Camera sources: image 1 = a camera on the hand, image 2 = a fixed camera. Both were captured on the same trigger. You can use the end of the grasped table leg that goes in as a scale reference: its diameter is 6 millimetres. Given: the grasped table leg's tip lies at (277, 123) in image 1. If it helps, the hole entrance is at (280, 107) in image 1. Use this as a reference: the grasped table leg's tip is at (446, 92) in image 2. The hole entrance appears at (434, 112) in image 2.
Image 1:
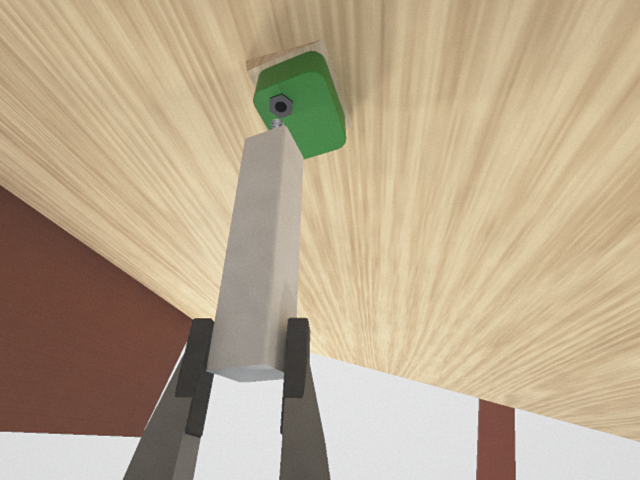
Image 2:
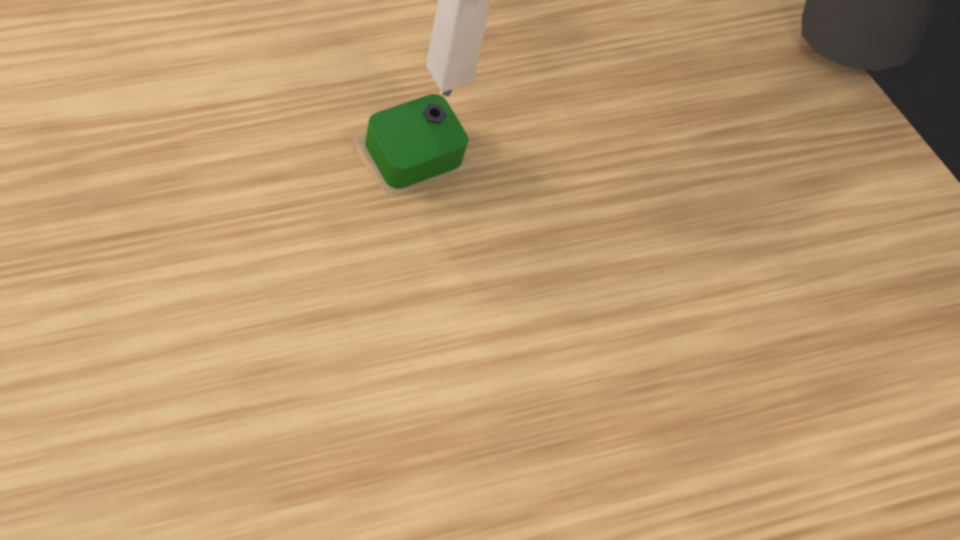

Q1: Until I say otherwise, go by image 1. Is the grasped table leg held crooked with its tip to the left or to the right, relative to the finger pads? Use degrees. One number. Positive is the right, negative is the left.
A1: -1
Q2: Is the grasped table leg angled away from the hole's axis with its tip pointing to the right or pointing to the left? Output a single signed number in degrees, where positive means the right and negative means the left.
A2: -1
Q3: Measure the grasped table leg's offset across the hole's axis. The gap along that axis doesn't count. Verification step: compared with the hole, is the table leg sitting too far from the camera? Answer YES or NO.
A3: NO
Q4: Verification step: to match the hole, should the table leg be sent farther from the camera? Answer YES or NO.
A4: YES
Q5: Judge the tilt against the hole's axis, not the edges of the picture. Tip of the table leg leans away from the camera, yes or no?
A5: No
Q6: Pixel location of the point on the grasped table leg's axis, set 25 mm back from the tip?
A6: (273, 159)
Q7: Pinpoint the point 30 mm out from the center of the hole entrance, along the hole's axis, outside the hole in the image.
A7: (275, 143)
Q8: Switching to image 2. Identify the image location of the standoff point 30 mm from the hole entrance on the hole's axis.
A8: (442, 80)
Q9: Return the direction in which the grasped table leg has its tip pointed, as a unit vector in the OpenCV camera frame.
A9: [-0.14, 0.46, 0.88]
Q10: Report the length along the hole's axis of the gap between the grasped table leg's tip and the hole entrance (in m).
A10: 0.0199
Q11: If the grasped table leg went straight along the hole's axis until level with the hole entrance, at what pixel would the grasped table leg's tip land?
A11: (440, 113)
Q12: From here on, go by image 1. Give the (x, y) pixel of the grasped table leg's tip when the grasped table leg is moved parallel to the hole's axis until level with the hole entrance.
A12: (280, 100)
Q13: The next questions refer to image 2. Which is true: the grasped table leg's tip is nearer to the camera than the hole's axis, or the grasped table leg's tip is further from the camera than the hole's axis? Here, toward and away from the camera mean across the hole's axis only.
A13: further
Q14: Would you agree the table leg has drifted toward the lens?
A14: No
